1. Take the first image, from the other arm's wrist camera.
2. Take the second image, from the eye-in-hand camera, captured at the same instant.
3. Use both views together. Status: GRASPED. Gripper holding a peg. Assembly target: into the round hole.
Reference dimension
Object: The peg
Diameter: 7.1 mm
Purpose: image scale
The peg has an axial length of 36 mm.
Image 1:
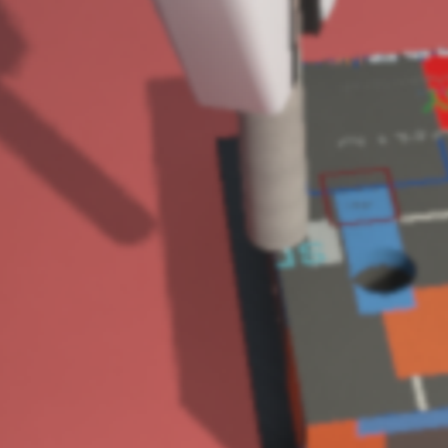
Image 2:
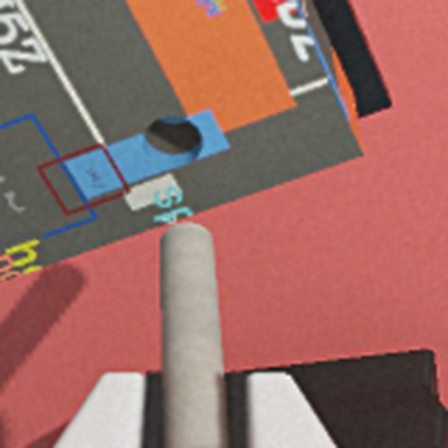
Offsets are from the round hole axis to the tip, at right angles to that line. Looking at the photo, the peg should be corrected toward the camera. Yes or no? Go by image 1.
Yes

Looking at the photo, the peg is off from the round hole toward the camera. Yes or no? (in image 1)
No

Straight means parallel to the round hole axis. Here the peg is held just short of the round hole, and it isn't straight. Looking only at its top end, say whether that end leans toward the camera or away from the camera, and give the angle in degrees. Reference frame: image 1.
Toward the camera, 3°

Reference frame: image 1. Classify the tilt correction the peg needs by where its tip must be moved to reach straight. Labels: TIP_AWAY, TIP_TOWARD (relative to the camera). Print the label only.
TIP_TOWARD

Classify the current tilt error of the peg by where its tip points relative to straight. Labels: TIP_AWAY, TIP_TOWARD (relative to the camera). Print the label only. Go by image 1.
TIP_AWAY

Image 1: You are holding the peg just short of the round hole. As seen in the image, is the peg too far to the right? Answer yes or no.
No

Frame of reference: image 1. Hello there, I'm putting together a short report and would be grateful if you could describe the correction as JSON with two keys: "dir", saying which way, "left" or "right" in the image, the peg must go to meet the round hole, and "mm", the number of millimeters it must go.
{"dir": "right", "mm": 12.3}

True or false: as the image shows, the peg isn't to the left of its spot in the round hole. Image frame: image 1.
False
